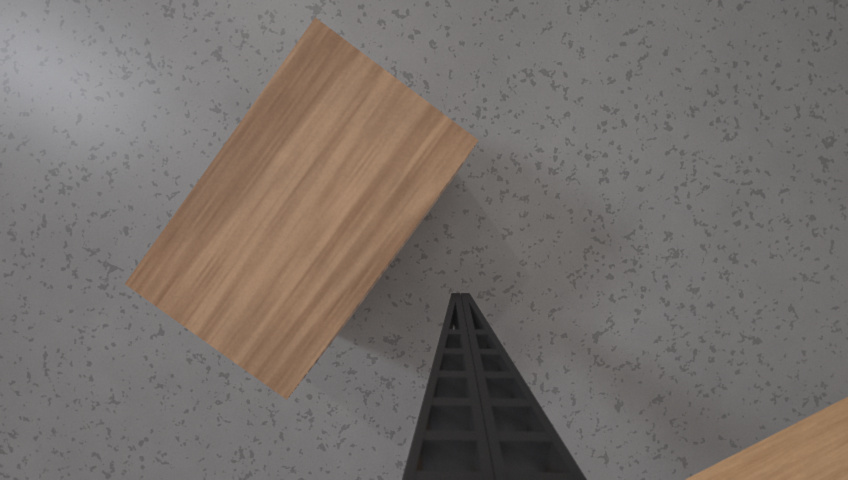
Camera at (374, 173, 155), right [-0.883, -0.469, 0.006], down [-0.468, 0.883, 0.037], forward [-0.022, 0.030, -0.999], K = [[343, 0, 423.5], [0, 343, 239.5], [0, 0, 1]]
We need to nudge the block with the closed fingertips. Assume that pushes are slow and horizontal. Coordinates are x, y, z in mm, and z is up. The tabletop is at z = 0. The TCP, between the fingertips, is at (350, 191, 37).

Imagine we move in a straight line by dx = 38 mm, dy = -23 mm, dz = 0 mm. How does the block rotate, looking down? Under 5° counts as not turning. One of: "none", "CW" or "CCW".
CCW

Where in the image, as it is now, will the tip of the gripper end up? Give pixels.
(393, 194)

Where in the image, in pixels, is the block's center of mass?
(328, 215)

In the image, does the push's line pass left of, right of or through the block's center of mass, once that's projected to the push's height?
Right of it

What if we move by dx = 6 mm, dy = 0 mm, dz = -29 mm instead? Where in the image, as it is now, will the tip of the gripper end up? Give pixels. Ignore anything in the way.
(440, 282)
